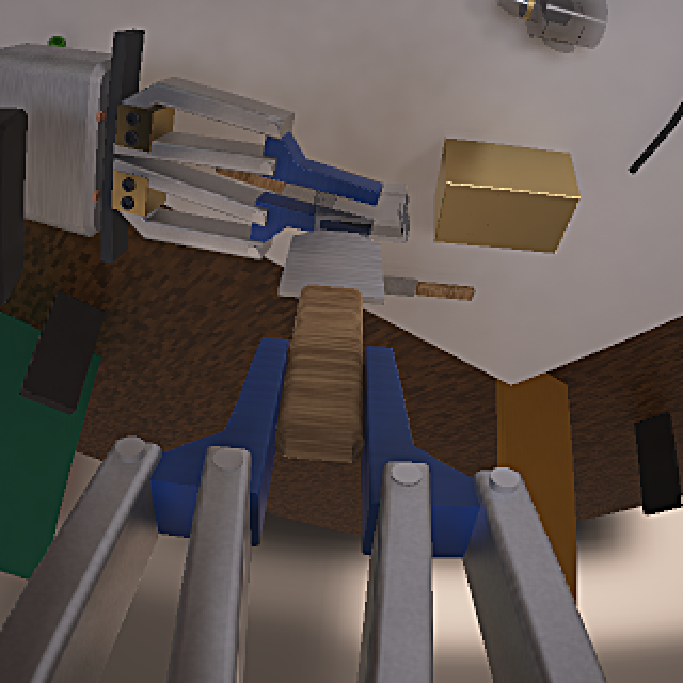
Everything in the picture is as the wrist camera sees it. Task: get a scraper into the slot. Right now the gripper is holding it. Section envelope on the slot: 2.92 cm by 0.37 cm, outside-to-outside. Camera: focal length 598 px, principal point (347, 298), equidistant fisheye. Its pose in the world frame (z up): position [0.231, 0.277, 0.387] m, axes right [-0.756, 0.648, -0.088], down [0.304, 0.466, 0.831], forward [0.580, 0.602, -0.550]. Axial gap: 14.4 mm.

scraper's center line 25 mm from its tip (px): (334, 265)
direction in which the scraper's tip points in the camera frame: [0.02, -0.48, 0.88]
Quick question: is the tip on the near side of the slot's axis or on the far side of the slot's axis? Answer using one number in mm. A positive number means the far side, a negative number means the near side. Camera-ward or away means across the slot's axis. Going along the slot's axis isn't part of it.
-4.1
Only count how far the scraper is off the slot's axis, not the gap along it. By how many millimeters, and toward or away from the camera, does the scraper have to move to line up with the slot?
4.1 mm away from the camera.
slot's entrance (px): (361, 228)
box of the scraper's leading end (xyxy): [319, 229, 355, 235]
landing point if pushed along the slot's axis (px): (338, 216)
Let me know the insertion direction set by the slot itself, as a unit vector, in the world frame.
[0.35, 0.31, -0.89]
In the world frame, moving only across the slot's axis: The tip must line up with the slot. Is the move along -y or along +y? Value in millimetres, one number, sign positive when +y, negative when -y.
8.2
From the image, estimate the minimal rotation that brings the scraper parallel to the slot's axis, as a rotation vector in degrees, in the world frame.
[0, 0, 0]
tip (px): (337, 232)
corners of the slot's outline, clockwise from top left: (320, 219), (404, 228), (402, 238), (319, 229)
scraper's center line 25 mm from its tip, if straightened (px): (334, 266)
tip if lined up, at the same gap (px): (361, 245)
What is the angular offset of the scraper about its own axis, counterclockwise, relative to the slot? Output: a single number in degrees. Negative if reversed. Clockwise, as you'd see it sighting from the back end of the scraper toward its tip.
1
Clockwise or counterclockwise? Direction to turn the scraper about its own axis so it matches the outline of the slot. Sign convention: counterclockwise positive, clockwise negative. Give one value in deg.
-1
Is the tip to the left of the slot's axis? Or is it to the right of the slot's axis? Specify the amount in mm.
8.2 mm left
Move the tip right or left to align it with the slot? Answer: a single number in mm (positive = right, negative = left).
8.2
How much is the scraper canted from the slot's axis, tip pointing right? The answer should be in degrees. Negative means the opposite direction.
0
